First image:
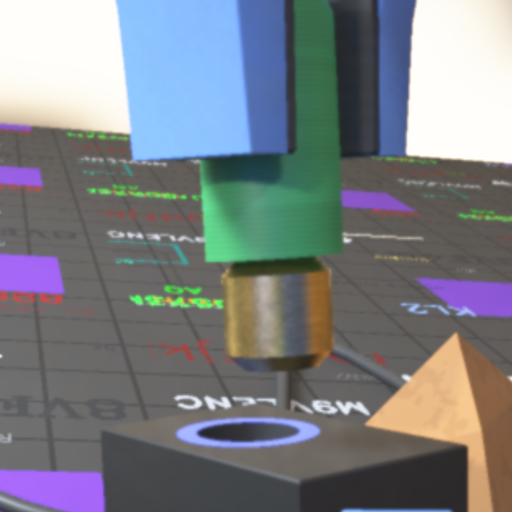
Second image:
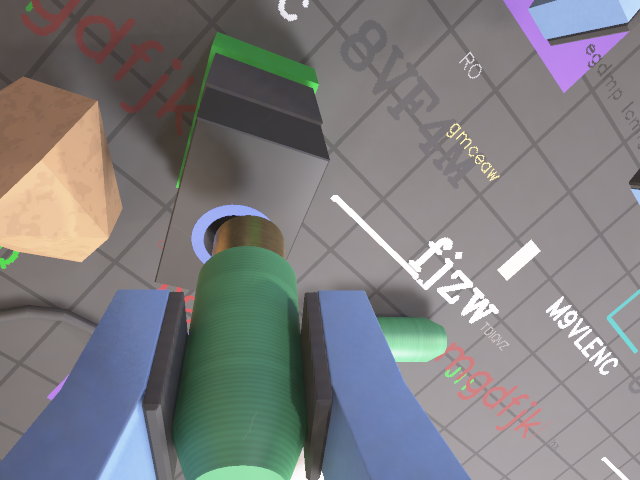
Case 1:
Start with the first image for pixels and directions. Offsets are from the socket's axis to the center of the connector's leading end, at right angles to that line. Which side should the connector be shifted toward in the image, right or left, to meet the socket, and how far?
Left, 5 mm
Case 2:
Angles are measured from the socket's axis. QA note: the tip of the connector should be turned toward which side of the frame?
Left
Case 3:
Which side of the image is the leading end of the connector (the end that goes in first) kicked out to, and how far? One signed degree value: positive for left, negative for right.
-2°
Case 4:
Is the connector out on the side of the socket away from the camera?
No
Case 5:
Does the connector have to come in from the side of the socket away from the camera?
No
